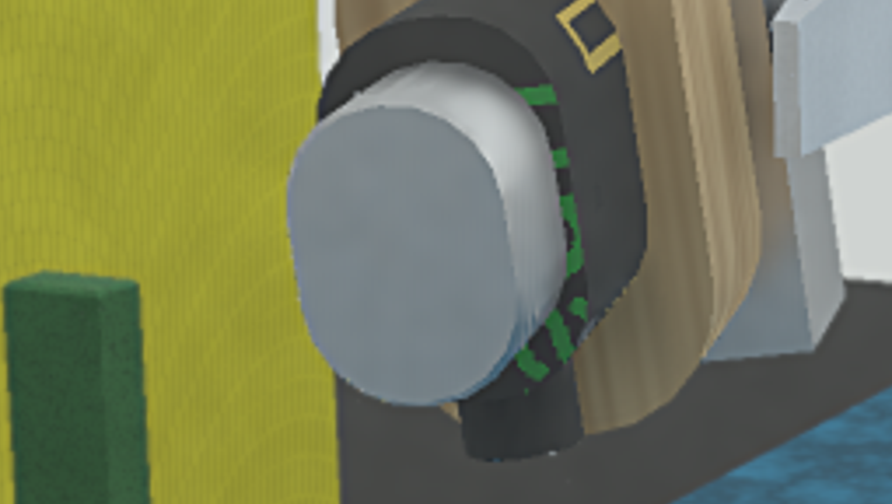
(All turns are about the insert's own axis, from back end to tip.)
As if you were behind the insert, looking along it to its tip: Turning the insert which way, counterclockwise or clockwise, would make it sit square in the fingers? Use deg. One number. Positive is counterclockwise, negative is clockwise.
7
